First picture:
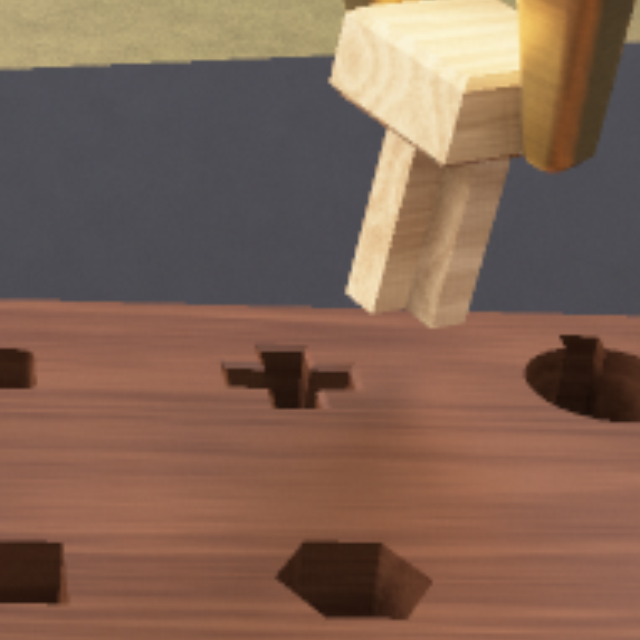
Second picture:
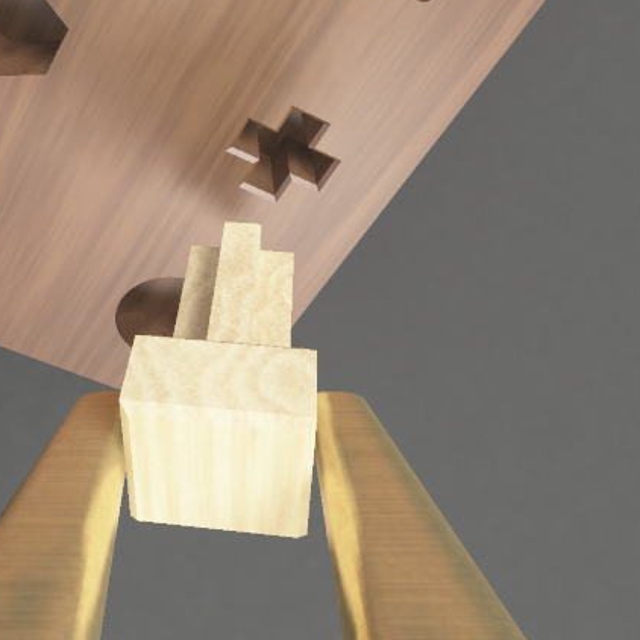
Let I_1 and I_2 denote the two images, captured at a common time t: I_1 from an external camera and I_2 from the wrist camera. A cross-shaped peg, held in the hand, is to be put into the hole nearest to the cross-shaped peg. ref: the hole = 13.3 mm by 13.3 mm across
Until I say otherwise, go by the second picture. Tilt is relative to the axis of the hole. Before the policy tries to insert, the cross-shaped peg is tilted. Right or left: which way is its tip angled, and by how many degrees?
Right, 6 degrees

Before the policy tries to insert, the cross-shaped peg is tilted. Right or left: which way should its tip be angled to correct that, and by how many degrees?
Left, 6 degrees

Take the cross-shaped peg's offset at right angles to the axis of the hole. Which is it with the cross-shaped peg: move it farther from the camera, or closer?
Move it closer to the camera, 8.9 mm.

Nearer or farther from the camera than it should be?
farther

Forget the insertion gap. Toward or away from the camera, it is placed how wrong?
Too far away from the camera

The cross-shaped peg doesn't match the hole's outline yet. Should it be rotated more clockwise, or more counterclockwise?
It should be rotated more clockwise.

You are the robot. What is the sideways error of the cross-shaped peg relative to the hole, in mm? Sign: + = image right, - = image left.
-6.5 mm

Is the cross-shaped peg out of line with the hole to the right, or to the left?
left

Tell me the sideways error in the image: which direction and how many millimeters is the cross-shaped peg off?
Left, 6.5 mm

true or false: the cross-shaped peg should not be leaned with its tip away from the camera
false

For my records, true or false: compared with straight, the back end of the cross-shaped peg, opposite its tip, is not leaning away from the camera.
False
